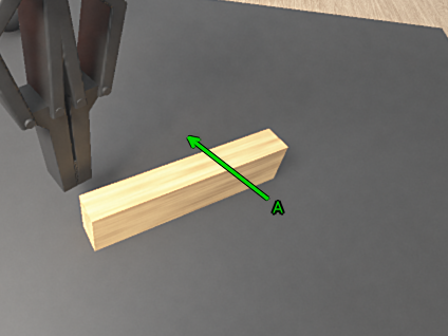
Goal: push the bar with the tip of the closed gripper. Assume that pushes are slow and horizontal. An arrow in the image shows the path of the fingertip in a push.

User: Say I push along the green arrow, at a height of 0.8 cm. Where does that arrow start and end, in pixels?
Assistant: From (267, 198) to (189, 137)

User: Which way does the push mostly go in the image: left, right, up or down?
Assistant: left

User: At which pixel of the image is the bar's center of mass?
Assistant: (187, 186)

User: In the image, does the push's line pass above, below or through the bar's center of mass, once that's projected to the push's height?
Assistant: Above it

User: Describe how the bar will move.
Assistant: It slides, and turns counterclockwise by about 50° (seen from above).
